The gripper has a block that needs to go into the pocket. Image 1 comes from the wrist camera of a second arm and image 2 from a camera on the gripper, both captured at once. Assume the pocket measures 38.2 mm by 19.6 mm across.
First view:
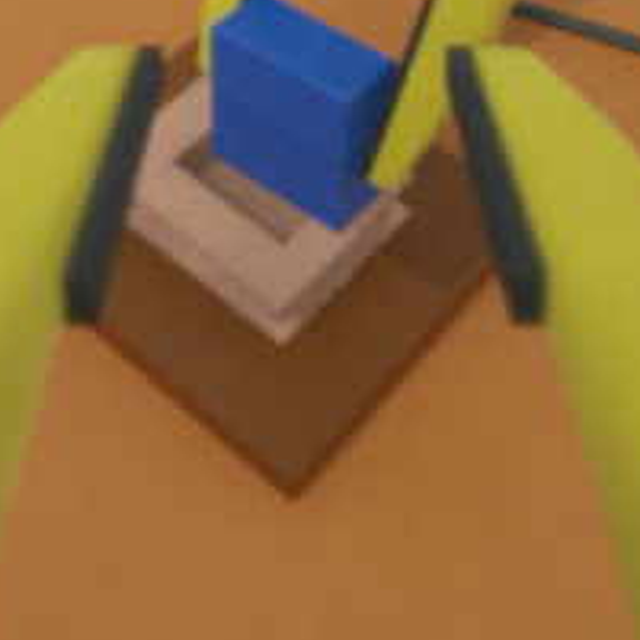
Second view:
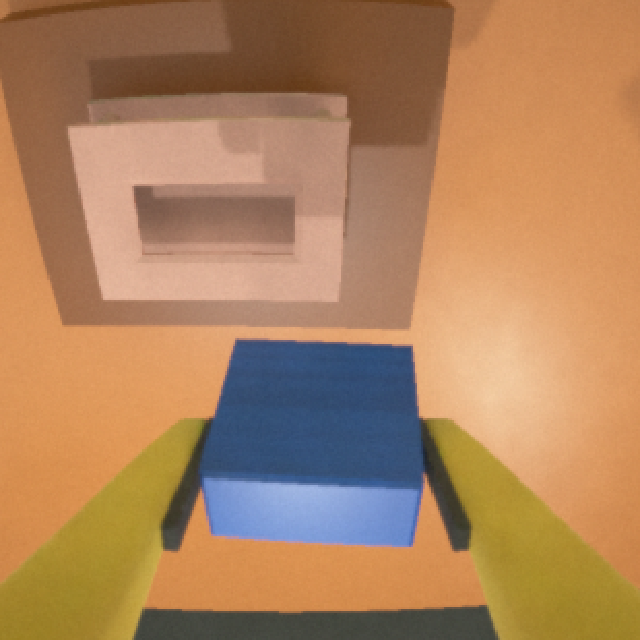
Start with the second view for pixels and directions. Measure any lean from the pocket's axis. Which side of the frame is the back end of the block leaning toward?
Left
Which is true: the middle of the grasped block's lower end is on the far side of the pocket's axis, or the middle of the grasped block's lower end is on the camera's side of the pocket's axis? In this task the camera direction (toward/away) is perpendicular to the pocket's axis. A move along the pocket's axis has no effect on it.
far side
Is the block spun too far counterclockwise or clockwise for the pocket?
Counterclockwise
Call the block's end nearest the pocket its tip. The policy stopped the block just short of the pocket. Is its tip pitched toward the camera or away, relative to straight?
Its tip is pitched away from the camera.
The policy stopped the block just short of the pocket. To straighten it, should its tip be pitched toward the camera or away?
Its tip should be pitched toward the camera.
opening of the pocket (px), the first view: [253, 174]
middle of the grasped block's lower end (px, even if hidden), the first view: [297, 175]
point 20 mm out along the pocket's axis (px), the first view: [250, 124]
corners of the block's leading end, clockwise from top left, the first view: [217, 157], [260, 122], [379, 193], [337, 232]
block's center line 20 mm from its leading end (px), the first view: [300, 107]
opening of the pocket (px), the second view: [214, 222]
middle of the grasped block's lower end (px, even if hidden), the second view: [323, 371]
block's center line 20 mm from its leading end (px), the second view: [317, 438]
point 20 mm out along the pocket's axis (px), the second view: [201, 270]
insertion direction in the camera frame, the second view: [0.01, -0.72, 0.69]
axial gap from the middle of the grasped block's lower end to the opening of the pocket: 36.5 mm
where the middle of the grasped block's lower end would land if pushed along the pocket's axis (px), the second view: [323, 268]
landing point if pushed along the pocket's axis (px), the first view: [298, 267]
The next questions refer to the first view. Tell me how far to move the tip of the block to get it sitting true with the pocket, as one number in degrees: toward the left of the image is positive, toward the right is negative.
-2°
